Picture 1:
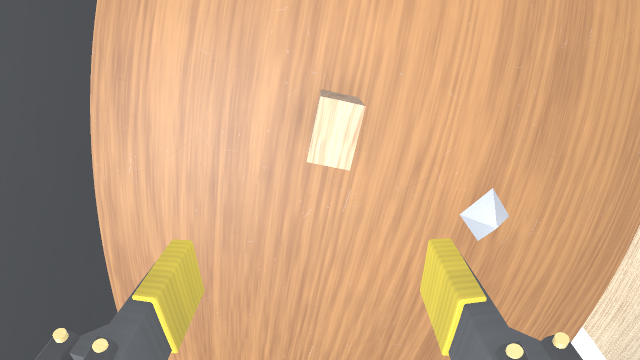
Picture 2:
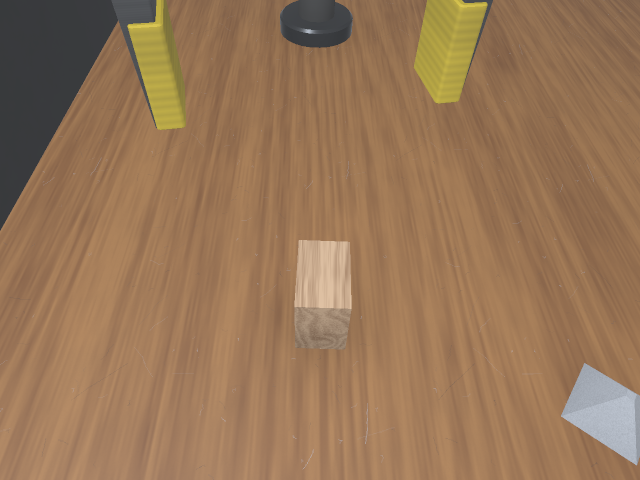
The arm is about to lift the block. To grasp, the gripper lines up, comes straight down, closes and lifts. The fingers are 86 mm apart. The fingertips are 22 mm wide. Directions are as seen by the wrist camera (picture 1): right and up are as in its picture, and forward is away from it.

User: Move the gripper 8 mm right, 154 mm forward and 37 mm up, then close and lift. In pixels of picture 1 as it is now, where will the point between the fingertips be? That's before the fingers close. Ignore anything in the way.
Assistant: (325, 175)

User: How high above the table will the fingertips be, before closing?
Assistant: 31 mm

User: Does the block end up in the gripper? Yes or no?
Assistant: No
